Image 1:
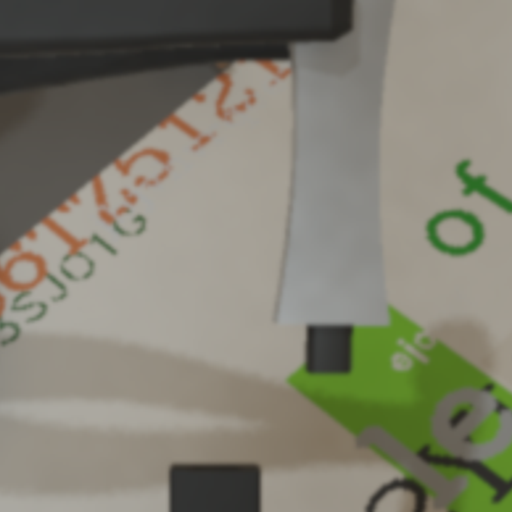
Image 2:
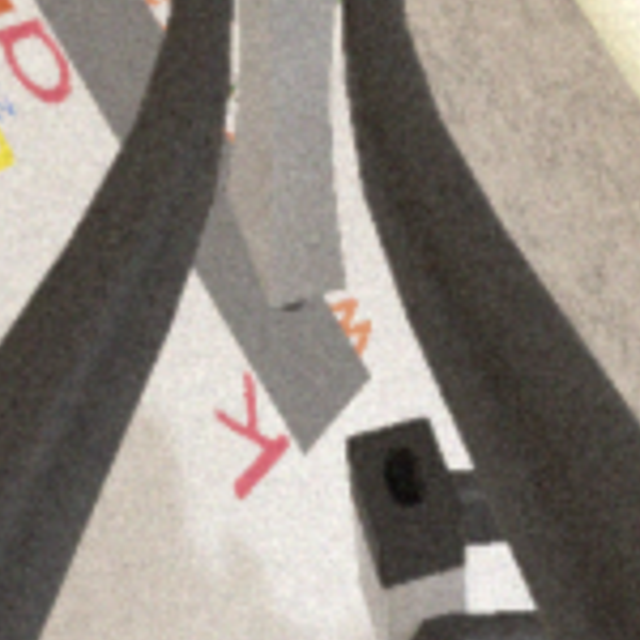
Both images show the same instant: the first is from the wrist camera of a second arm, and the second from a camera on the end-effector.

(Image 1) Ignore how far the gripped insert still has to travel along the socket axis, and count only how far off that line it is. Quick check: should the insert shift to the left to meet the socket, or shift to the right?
It should shift to the left.
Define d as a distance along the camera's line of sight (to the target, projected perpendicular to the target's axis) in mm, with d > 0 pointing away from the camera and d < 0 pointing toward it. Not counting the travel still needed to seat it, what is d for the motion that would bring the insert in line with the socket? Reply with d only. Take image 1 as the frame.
-7
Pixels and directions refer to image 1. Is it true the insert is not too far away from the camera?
No
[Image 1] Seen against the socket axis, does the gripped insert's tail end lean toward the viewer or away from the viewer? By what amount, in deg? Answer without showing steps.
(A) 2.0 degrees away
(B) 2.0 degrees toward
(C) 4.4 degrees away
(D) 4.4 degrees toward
D
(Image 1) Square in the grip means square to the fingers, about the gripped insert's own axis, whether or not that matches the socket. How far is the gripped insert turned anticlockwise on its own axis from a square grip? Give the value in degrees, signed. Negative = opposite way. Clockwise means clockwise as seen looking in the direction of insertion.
16.6
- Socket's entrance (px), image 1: (215, 467)
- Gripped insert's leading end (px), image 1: (328, 372)
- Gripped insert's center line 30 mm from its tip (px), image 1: (335, 129)
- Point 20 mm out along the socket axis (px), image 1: (216, 305)
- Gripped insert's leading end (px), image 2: (286, 287)
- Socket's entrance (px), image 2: (403, 476)
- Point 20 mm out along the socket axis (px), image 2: (392, 334)
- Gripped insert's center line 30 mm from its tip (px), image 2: (283, 43)
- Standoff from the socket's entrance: 12 mm
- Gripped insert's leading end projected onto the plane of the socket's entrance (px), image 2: (296, 367)
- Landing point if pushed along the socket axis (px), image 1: (325, 462)
